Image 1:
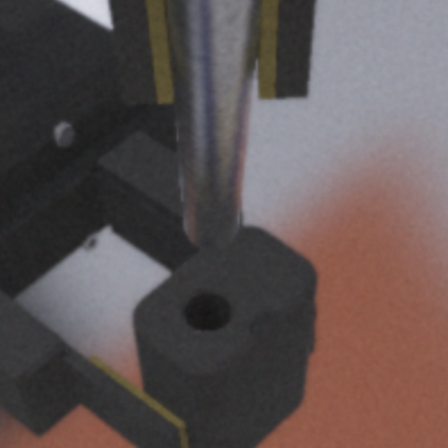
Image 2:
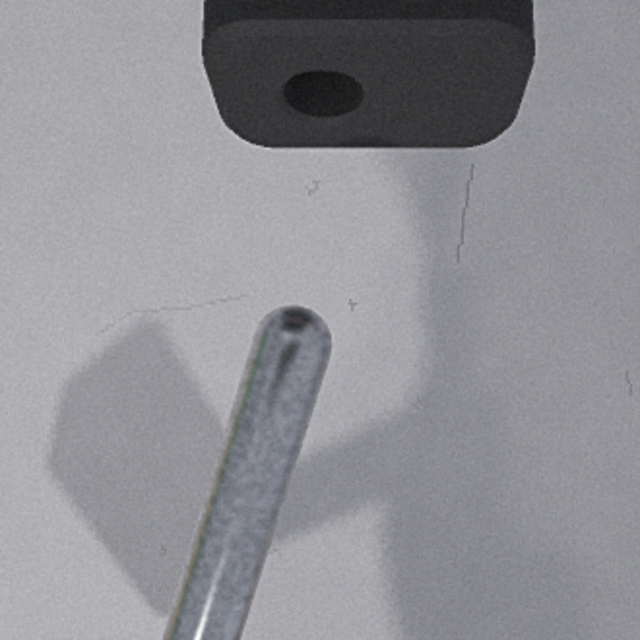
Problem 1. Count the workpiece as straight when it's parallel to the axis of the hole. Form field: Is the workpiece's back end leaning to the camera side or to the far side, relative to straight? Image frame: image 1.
The back end leans 27.0° to the camera side.
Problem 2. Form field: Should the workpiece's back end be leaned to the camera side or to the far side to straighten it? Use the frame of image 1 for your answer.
The back end should be leaned 27.0° to the far side.
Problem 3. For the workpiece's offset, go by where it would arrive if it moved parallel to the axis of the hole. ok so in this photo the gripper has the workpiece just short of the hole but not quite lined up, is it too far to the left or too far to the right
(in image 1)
too far to the right
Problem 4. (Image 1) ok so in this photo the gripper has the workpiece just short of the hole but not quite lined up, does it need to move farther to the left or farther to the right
farther to the left
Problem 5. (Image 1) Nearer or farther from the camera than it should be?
nearer
